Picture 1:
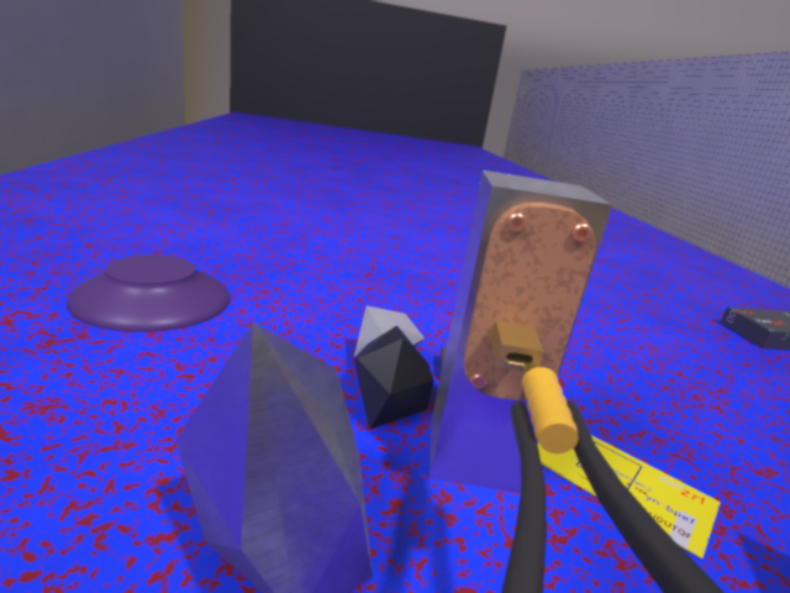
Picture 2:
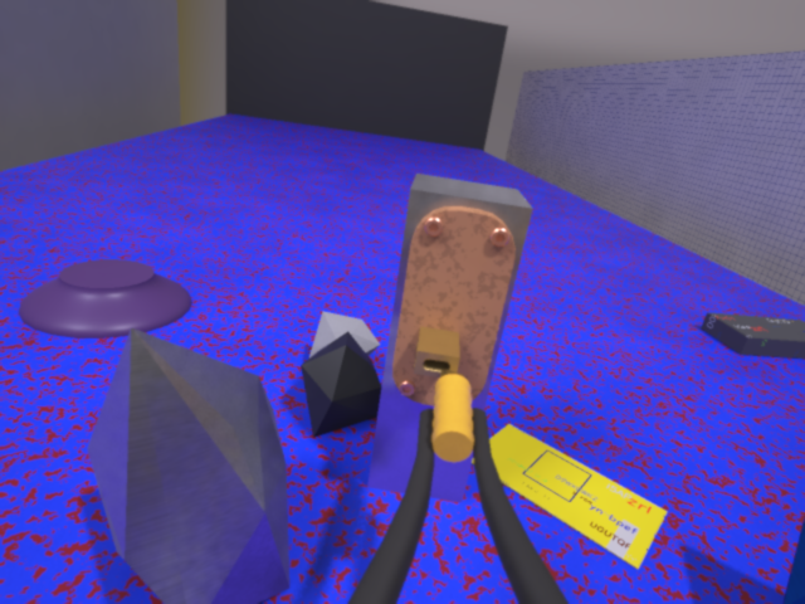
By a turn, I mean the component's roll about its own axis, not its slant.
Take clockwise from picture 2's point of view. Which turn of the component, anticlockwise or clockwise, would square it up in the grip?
anticlockwise

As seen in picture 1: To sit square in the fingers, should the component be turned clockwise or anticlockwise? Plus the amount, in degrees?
21 degrees anticlockwise

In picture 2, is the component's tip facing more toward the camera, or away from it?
away

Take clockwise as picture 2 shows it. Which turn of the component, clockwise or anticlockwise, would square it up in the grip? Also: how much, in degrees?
21 degrees anticlockwise
